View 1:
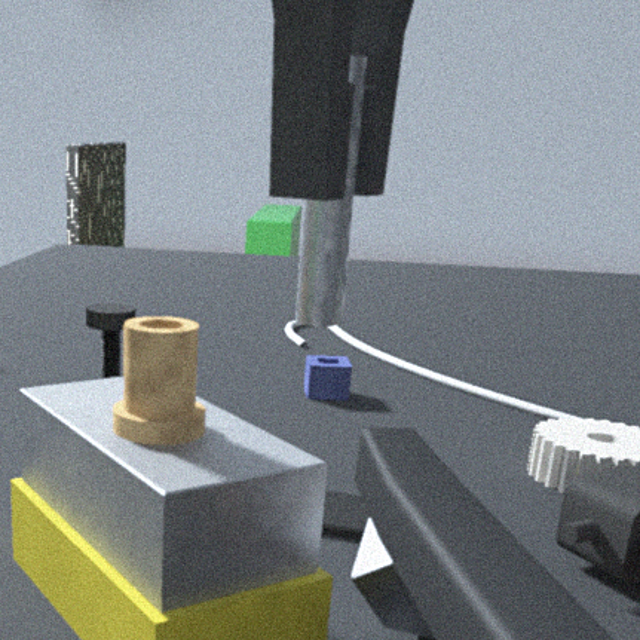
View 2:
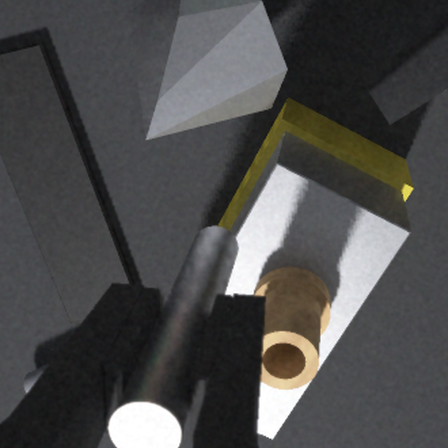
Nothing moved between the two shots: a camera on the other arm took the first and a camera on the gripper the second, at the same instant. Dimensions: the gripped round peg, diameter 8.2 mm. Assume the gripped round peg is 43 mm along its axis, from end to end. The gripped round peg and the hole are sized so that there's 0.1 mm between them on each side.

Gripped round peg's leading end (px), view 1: x=318, y=321
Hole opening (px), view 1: x=161, y=324
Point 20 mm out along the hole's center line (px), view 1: x=164, y=211
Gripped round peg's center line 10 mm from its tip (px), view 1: x=323, y=264
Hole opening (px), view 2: x=284, y=361
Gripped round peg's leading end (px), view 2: x=215, y=246
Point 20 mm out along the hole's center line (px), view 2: x=273, y=442
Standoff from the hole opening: 2 mm
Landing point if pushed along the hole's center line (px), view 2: x=217, y=241
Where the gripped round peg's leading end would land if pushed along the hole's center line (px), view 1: x=317, y=333
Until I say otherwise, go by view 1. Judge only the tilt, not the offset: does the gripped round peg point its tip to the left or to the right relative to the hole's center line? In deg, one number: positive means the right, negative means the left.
0.0
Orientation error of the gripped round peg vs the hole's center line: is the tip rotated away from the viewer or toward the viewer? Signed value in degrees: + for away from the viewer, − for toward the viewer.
0.0
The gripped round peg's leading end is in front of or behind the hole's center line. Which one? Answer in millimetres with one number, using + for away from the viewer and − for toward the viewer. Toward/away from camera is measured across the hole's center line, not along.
-2
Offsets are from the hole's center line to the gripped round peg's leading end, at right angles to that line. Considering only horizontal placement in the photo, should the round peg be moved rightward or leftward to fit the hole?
It should be moved leftward.
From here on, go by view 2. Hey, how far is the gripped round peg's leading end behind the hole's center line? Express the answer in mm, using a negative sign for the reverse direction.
-22
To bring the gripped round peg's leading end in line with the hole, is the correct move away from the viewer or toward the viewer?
Away
